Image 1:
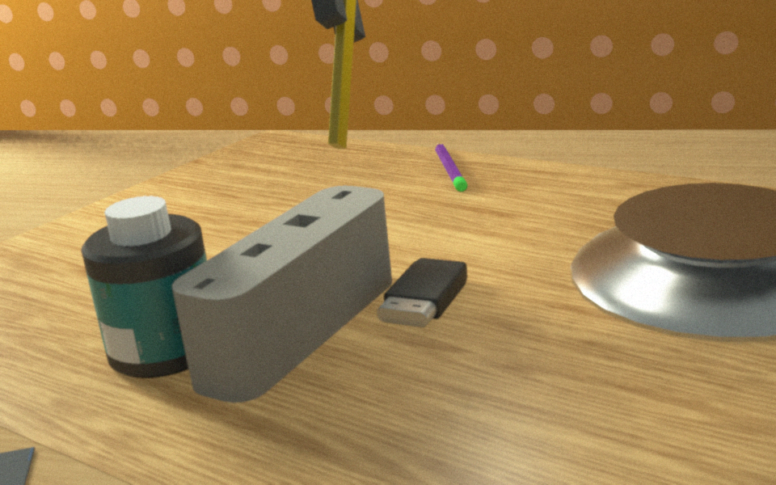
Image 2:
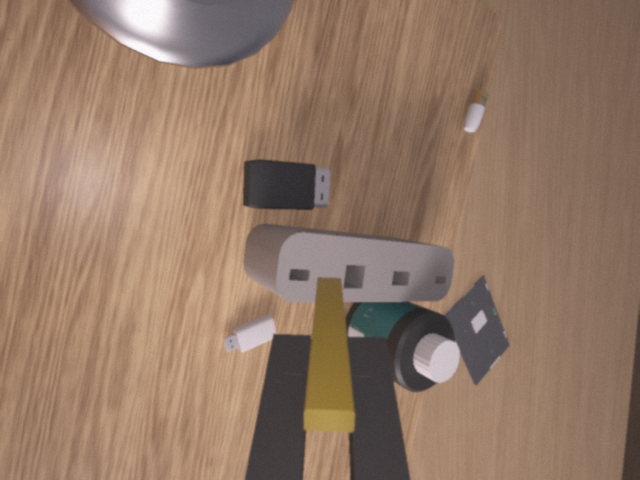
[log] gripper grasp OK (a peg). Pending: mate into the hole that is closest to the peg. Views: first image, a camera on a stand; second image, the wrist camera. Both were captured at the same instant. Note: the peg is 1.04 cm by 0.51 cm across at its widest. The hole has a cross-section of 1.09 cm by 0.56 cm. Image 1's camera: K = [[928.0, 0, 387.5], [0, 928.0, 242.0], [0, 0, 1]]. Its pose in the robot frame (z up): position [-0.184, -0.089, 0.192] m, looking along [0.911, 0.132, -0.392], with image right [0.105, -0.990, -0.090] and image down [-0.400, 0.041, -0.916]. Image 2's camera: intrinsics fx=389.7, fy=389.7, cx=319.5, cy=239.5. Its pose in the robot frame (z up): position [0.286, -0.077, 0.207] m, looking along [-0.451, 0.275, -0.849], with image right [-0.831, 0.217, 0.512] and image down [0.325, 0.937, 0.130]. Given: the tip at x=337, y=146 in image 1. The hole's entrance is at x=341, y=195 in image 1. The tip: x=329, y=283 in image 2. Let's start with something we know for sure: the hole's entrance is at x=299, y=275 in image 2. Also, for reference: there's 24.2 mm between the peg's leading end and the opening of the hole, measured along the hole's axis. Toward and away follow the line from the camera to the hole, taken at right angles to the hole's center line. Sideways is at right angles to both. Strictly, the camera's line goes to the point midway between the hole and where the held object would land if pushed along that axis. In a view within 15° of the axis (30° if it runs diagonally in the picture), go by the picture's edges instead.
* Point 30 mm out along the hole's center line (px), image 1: x=334, y=132
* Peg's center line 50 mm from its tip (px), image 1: x=344, y=40
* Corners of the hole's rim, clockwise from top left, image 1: x=330, y=198, x=342, y=190, x=352, y=191, x=340, y=199
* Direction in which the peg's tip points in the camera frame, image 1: [-0.06, 0.99, -0.14]
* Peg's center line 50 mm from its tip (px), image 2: x=329, y=335
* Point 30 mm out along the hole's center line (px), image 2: x=333, y=289
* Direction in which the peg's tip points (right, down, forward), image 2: [0.02, -0.21, 0.98]
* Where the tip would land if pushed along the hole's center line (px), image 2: x=302, y=271
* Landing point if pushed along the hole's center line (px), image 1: x=343, y=196
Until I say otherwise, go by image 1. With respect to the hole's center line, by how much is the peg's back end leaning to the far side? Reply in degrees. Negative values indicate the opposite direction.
31
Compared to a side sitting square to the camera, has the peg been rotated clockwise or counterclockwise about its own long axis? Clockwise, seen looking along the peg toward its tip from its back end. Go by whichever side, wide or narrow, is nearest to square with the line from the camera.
Clockwise
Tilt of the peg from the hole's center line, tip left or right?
Left
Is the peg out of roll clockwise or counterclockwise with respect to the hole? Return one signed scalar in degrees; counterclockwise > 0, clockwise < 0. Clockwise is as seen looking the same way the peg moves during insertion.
8
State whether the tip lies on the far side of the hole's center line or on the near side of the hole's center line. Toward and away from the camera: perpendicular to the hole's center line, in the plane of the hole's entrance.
Near side
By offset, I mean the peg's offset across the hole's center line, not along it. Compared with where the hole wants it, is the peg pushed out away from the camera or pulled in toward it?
Pulled in
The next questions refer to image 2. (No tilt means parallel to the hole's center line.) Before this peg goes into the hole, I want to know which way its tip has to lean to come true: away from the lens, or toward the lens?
Toward the lens
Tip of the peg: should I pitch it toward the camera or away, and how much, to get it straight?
Toward, 28°
